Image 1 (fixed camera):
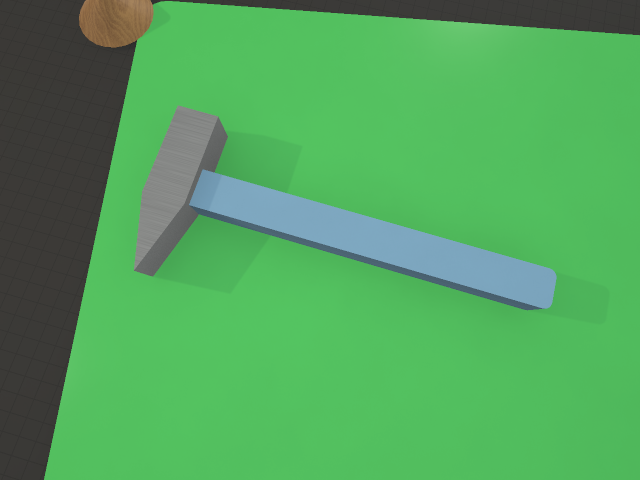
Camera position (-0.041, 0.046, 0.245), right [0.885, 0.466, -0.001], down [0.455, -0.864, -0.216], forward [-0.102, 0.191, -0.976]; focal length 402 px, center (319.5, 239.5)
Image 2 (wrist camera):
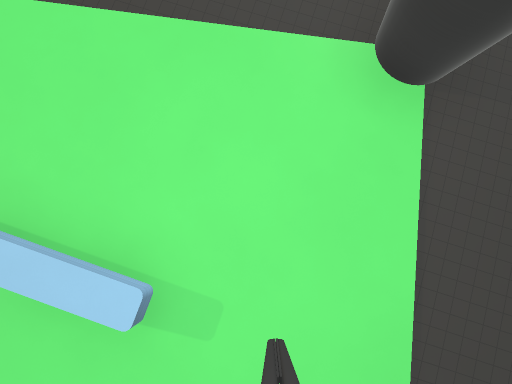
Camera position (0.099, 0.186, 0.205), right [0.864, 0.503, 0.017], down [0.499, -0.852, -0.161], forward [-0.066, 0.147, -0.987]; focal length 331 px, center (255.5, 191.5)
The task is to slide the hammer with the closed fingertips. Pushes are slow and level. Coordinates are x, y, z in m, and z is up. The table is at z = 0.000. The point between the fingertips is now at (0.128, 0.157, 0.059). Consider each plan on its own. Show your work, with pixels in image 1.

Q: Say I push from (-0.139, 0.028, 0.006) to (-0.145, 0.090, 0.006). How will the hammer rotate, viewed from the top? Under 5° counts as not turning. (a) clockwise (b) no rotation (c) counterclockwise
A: Center of mass: (203, 187)
Path: (161, 278) to (206, 186)
Looking along the push, its line passes 0.001 m left of the center of mass.
That leaves almost no lever to turn it.
Answer: b

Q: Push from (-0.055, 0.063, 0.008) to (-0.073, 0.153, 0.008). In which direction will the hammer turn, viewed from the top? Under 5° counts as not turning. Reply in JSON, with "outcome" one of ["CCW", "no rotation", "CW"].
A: Center of mass: (203, 187)
Path: (312, 292) to (354, 152)
Looking along the push, its line passes 0.082 m right of the center of mass.
Pushing on the right turns it counterclockwise.
Answer: {"outcome": "CCW"}

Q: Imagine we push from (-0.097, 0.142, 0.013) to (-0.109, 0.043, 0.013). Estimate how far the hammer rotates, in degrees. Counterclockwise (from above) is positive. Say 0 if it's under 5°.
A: Center of mass: (203, 187)
Path: (311, 146) to (214, 278)
Looking along the push, its line passes 0.039 m left of the center of mass.
Pushing on the left turns it clockwise.
Answer: -57
